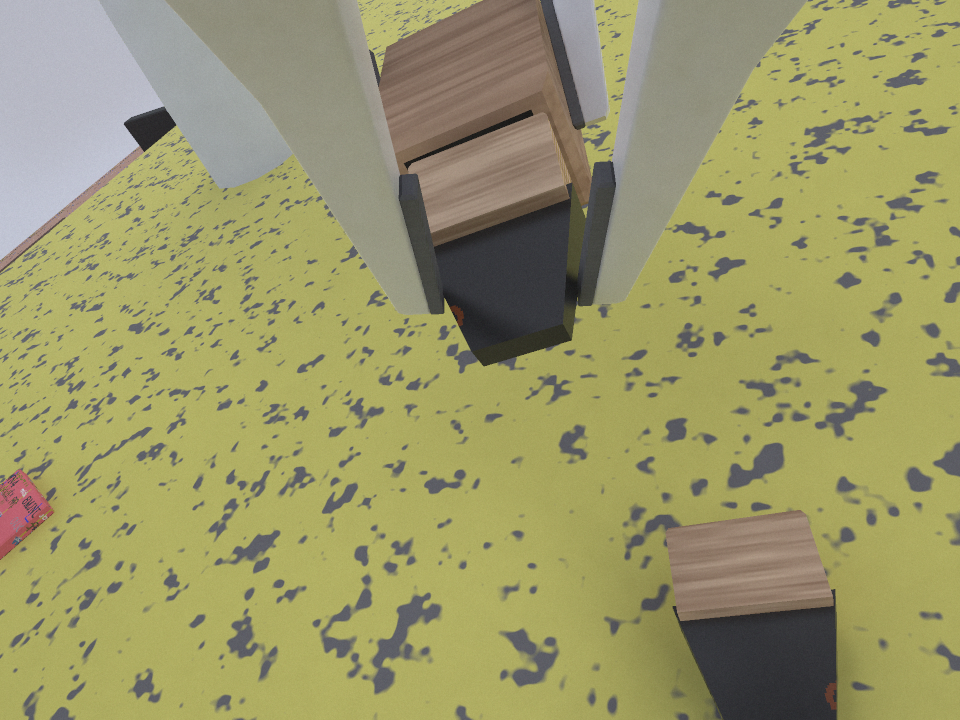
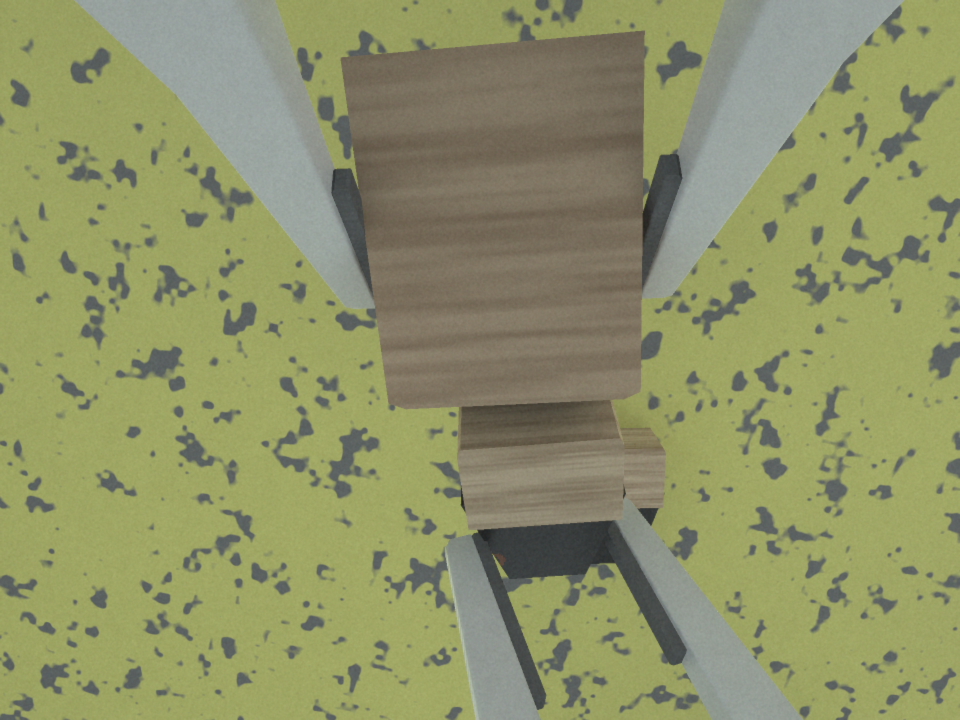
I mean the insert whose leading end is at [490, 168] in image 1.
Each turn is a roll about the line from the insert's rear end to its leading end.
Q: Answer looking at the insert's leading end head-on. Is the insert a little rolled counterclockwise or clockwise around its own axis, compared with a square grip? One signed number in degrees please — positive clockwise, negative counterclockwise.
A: 18
